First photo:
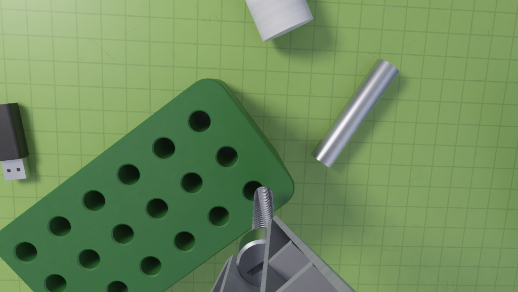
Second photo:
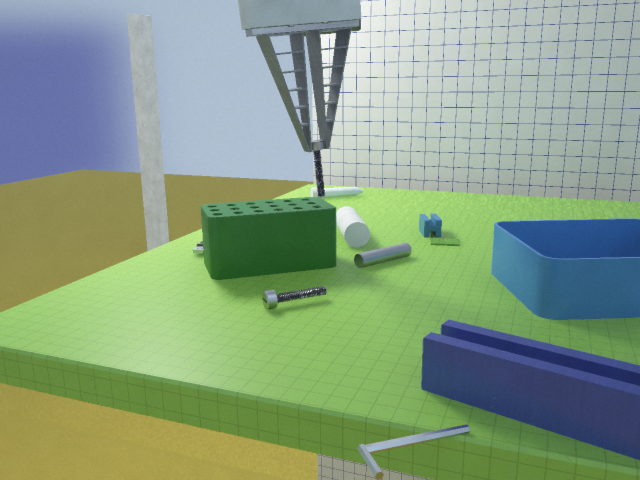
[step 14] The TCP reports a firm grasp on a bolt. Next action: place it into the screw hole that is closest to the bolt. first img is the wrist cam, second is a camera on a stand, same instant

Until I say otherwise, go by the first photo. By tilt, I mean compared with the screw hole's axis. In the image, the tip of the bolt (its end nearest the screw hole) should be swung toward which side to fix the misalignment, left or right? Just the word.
left
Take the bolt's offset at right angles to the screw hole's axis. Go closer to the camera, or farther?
Farther.
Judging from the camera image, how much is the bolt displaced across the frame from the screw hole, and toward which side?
4.0 mm toward the right
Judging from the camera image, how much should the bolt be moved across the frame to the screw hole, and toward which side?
4.0 mm toward the left
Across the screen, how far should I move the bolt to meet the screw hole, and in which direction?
4.0 mm to the left
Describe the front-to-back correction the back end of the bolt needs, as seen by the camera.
Leaning toward the camera
